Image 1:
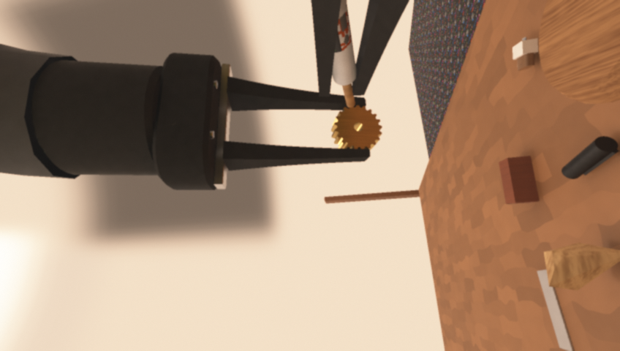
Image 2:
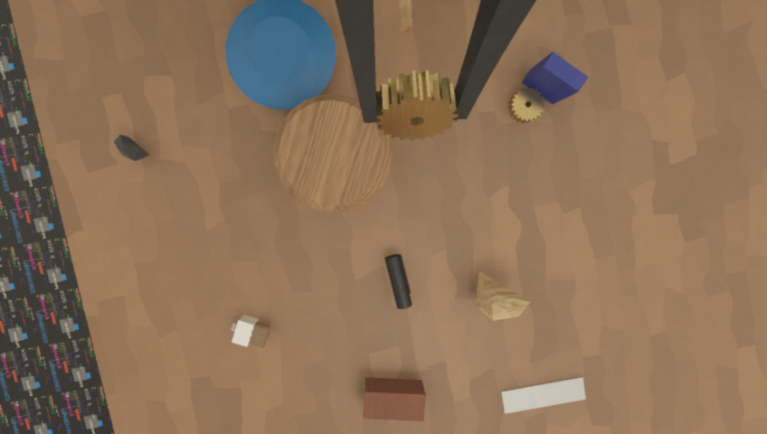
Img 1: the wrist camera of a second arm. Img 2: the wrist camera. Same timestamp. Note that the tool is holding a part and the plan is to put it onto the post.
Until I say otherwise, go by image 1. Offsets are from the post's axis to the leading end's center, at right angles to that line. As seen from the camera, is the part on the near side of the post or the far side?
near
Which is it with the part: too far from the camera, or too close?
Too close to the camera, 3.5 mm.
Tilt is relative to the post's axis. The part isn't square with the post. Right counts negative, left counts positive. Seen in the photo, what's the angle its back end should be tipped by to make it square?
-21°
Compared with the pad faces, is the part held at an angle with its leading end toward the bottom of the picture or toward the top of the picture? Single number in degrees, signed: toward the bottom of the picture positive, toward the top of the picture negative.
0
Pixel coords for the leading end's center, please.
[358, 126]
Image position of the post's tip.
[351, 104]
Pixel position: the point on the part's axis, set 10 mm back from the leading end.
[354, 132]
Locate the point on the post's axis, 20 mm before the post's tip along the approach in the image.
[354, 118]
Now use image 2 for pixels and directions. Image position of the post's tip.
[406, 31]
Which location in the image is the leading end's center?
[414, 97]
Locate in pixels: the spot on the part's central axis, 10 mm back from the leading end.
[416, 117]
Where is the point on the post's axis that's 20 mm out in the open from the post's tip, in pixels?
[407, 79]
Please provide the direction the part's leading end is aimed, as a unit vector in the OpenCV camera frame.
[-0.04, -0.96, 0.27]
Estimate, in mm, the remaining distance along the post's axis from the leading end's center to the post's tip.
27.3 mm
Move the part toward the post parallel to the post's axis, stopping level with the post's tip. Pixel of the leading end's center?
[412, 33]
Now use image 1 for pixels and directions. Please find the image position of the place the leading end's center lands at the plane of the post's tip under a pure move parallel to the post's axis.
[355, 108]
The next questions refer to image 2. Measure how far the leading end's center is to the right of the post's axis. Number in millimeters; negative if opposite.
3.0
